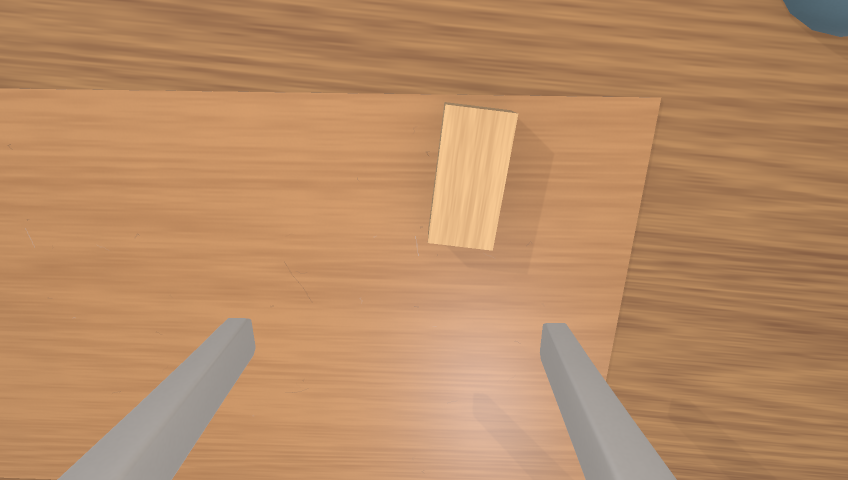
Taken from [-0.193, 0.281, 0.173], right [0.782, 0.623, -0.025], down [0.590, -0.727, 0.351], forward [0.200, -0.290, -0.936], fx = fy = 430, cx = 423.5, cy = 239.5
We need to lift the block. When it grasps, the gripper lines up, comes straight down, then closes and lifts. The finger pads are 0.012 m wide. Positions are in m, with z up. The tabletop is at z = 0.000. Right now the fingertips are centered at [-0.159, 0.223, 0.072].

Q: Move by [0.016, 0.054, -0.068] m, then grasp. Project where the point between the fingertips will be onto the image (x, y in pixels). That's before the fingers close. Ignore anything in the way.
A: [527, 170]

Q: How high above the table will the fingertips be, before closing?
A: 0.004 m

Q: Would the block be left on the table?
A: No.

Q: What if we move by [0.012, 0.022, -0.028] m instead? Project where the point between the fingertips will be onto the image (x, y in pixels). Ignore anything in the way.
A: [474, 263]

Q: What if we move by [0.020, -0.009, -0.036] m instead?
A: [433, 328]

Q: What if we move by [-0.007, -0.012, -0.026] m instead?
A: [365, 305]
